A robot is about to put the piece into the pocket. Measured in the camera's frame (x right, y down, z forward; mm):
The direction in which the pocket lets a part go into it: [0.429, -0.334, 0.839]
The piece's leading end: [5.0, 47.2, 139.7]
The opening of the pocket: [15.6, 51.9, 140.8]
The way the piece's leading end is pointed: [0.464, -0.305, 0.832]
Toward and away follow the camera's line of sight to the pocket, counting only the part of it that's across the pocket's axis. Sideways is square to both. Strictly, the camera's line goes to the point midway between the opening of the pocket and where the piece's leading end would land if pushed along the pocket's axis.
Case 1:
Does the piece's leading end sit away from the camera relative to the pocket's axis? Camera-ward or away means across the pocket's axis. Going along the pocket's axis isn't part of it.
no

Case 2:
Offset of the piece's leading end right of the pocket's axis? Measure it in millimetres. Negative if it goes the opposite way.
-11.1

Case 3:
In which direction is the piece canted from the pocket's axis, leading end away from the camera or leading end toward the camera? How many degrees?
0°

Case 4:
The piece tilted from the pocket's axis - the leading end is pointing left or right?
right
